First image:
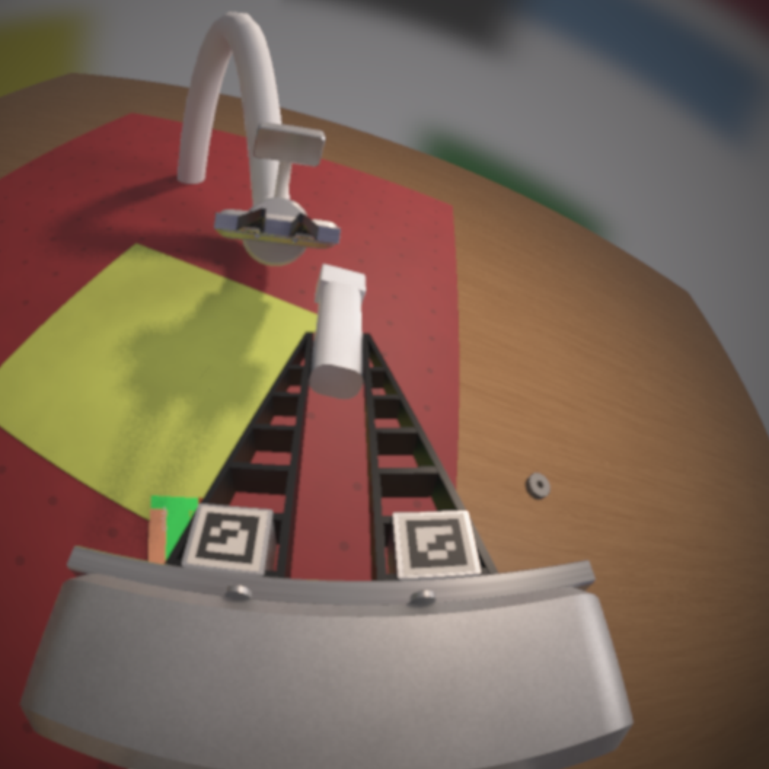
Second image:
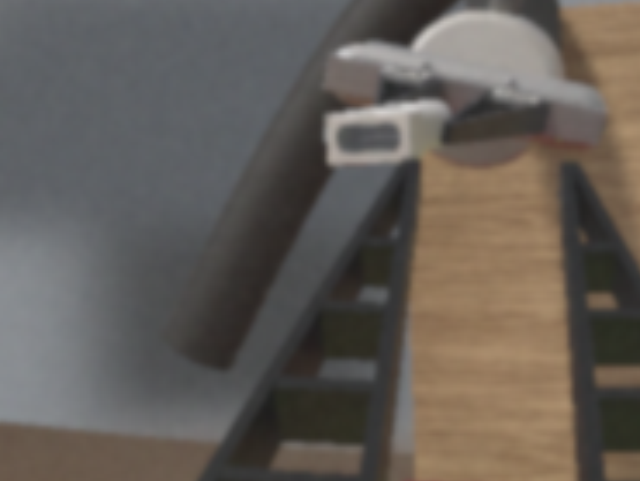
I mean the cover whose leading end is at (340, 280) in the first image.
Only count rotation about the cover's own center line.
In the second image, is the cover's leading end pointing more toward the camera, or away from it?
Toward
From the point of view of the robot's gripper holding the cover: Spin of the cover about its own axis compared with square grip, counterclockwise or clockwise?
Clockwise
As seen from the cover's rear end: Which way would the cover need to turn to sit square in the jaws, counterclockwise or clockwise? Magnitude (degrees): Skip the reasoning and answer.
15° counterclockwise
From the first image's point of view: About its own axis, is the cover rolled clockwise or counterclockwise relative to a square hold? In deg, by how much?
15° clockwise
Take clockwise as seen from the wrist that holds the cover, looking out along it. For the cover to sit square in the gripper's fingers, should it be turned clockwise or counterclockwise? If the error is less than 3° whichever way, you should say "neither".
Counterclockwise
